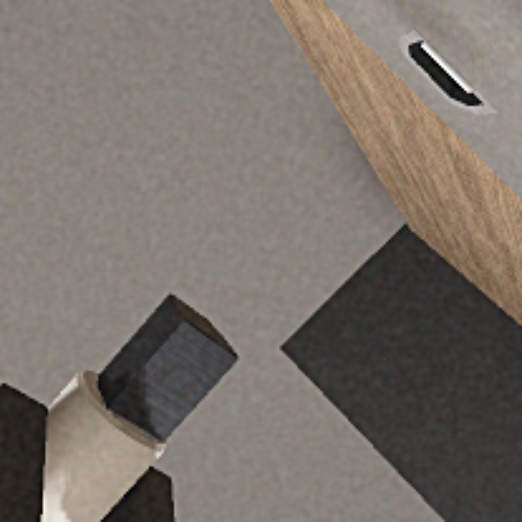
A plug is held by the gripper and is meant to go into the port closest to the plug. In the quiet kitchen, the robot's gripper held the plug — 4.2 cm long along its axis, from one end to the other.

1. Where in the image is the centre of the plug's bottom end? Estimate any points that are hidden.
(201, 321)
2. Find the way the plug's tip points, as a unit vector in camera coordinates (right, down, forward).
[0.64, -0.74, -0.20]
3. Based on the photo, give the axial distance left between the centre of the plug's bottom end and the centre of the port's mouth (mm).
32.7
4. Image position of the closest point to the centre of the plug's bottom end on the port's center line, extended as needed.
(201, 321)
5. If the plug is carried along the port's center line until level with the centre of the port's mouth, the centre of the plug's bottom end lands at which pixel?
(440, 74)
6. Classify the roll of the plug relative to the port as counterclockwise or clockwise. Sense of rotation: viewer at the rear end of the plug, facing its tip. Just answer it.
Clockwise
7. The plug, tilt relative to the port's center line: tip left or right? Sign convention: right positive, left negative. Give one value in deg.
-3
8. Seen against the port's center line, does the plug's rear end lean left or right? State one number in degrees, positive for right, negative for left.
3
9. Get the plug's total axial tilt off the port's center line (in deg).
3
